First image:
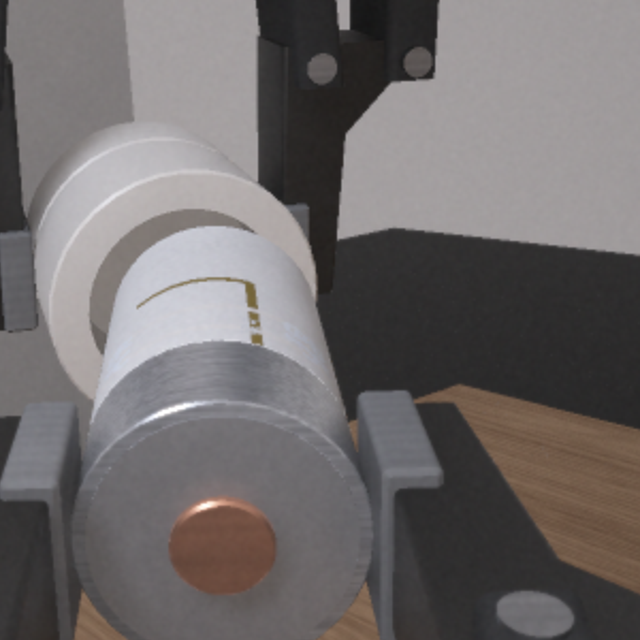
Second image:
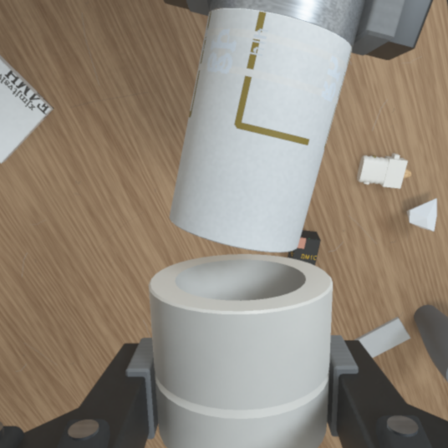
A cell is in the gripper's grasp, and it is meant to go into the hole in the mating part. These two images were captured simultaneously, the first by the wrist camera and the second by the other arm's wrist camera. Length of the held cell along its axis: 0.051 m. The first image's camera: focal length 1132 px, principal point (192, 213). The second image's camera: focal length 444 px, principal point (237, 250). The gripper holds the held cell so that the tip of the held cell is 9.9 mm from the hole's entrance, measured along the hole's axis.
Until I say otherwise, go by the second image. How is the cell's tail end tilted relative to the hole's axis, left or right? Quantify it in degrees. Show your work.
Tip at (233, 231)
30 mm back along its center line: (270, 74)
If it were straight, that would be at (230, 70)
The difference has a component of 39.6 px right
At about 5.49 px/mm, that's 39.6 / 5.49 = 7.2 mm
Its tail end leans asin(7.2 / 30) = 14° that way, so its tip points left
Answer: 14° right
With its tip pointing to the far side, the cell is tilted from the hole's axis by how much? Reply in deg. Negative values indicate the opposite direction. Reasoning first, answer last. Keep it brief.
If it were straight, the cell would be seen about 78° from end-on
It's seen about 78° from end-on
Its tail end leans 78 - 78 = 0°
Answer: 0
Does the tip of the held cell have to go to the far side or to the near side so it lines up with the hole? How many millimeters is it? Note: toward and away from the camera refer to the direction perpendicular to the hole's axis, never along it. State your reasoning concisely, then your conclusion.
The second image: tip at (233, 231), hole at (240, 277)
The first image: tip at (214, 322), hole at (187, 304)
Let g be the gap along the axis, d the offset away from the second image's camera, and s the offset to the right in the second image
s ≈ -1.2 mm
In the second image it looks 9.1 mm out along the axis: 0.95 g + 0.31 d = 9.1
In the first image it looks 3.8 mm out along the axis: 0.42 g + 0.79 d - 0.44 s = 3.8
Solving: g = 10.0 mm, d = -1.2 mm
Answer: 1.2 mm to the far side
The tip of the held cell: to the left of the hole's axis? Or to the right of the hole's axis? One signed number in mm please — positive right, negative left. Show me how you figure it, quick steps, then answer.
Tip at (233, 231), hole at (240, 277)
Gap along the axis ≈ 9.9 mm
Pushed straight in, it lands at (234, 278)
Its miss has a component of 5.9 px left
Scale that way ≈ 4.85 px/mm
Offset = 5.9 / 4.85 = 1.2 mm
Answer: -1.2
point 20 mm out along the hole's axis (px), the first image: (226, 362)
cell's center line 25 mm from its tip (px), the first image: (217, 410)
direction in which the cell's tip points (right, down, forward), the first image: [0.01, -0.28, 0.96]
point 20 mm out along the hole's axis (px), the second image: (239, 179)
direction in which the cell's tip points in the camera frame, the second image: [-0.23, 0.94, 0.25]
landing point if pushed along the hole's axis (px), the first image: (195, 296)
